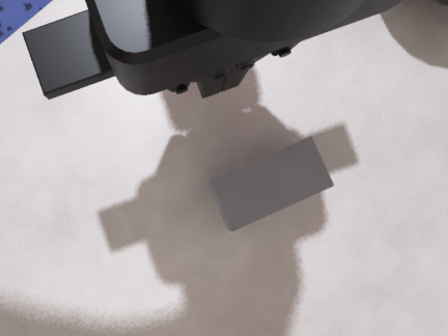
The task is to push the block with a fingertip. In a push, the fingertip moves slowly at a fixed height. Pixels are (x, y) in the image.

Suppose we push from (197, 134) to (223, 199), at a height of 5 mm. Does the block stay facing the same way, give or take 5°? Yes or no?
No
